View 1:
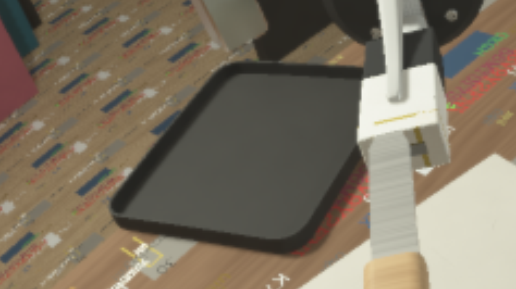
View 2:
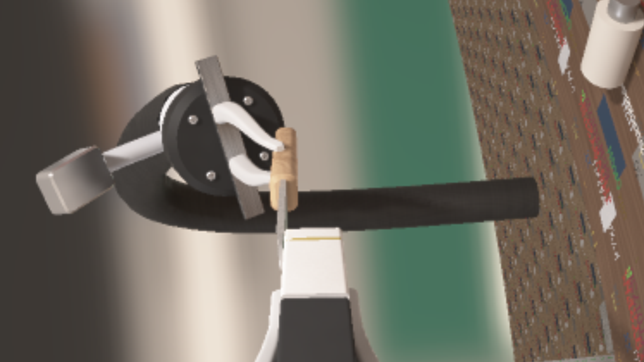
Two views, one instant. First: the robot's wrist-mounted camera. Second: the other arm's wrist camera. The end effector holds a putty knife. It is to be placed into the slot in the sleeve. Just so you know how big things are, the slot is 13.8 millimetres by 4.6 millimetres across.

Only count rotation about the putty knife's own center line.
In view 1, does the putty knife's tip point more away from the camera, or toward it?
Away
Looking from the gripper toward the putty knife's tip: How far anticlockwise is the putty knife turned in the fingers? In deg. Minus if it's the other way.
12
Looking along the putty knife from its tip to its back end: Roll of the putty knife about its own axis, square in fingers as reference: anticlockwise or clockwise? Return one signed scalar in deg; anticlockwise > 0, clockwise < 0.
-12
